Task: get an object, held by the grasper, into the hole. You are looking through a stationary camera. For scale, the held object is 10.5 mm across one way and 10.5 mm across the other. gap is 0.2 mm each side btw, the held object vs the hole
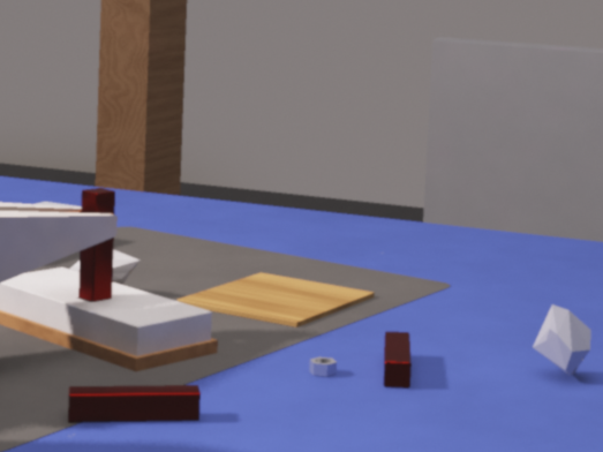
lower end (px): (95, 298)
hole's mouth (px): (93, 298)
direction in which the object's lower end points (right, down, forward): [-0.05, 0.99, 0.10]
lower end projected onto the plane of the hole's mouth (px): (95, 298)
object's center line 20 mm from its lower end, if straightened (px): (96, 251)
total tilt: 0.0°
